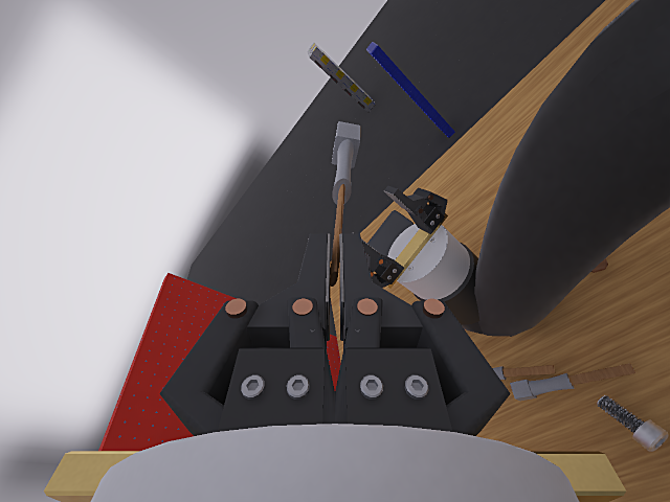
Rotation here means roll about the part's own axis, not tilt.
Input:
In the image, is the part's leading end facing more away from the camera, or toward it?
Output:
Away
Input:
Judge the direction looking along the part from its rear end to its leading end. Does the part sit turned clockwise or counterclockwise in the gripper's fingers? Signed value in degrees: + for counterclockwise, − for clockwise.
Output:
-9
